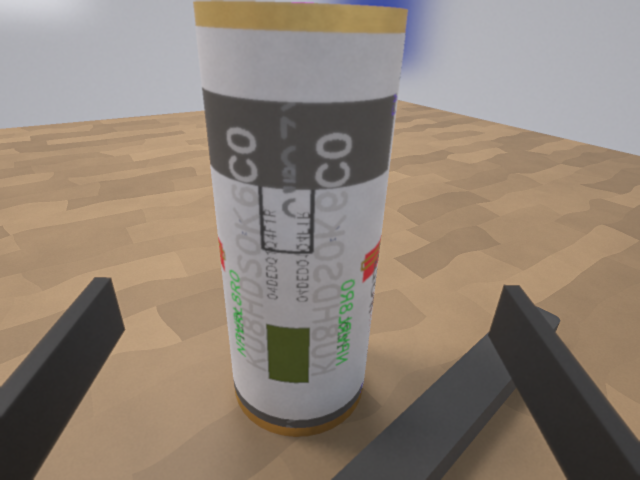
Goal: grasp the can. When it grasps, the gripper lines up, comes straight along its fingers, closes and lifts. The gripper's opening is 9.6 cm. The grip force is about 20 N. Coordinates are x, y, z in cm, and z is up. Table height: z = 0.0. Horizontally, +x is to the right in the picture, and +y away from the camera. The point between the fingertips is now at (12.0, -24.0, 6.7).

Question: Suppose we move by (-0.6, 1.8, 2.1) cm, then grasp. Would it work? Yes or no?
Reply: No
